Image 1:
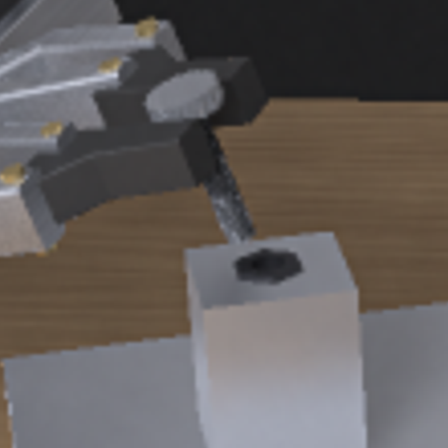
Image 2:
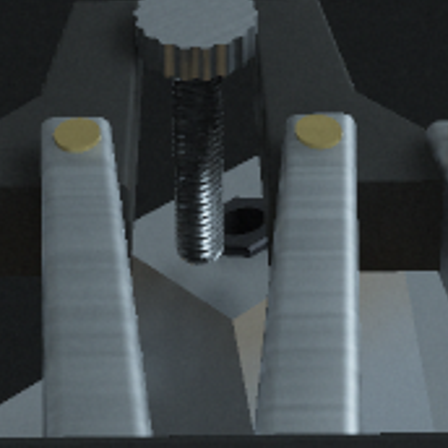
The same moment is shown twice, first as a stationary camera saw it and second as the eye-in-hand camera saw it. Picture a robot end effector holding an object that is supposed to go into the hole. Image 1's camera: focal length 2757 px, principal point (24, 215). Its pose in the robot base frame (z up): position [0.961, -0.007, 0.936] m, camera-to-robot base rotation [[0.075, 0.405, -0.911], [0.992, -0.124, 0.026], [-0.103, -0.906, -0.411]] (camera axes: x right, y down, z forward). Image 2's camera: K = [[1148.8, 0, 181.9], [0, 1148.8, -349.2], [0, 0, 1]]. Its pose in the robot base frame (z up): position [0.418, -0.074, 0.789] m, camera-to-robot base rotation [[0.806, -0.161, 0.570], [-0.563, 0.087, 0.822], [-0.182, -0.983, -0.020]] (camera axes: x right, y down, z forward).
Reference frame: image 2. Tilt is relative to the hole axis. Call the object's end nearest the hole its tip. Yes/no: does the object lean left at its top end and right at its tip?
no

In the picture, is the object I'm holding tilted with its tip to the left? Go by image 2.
Yes

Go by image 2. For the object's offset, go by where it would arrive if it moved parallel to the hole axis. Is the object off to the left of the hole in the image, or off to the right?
It's off to the left.

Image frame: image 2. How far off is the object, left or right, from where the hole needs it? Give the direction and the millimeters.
5.9 mm left

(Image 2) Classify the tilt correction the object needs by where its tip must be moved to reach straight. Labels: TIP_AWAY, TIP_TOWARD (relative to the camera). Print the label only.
TIP_TOWARD

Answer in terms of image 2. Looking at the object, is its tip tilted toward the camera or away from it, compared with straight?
away

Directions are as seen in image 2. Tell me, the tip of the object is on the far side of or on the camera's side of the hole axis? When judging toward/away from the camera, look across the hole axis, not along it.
camera's side
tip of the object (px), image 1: (242, 237)
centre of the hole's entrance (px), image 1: (268, 263)
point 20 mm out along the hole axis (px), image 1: (261, 165)
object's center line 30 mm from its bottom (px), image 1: (186, 102)
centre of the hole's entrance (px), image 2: (241, 221)
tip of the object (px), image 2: (199, 248)
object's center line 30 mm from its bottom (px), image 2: (196, 33)
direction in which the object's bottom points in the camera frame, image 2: [0.02, 0.97, 0.25]
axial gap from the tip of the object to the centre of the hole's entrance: 1.8 mm
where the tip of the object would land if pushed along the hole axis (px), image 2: (202, 262)
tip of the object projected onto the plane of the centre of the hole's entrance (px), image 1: (242, 245)

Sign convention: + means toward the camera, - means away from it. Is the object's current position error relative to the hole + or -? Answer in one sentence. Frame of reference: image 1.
The error is -.

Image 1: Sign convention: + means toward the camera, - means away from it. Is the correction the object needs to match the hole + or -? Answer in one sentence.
The correction is +.
